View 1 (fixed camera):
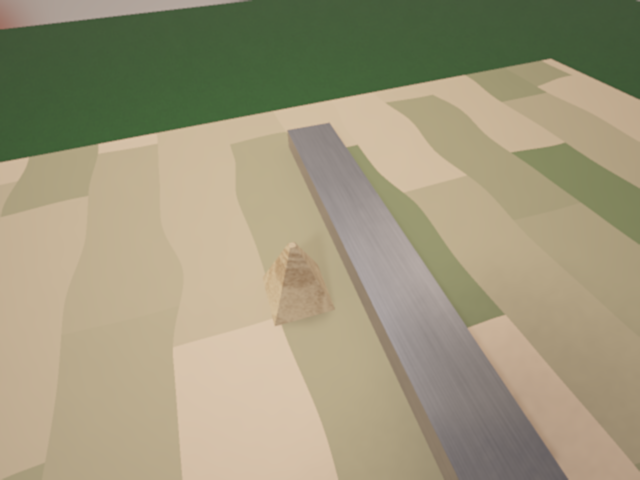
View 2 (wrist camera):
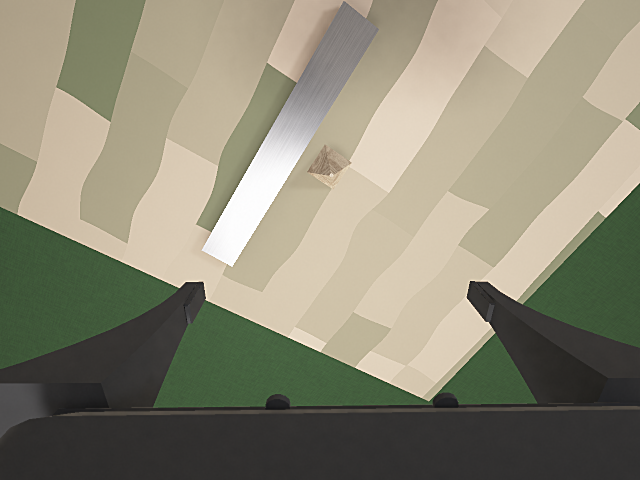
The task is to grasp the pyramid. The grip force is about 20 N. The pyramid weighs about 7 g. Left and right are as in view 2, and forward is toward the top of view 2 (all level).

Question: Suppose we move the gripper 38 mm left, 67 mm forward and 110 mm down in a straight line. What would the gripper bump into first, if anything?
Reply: Nothing
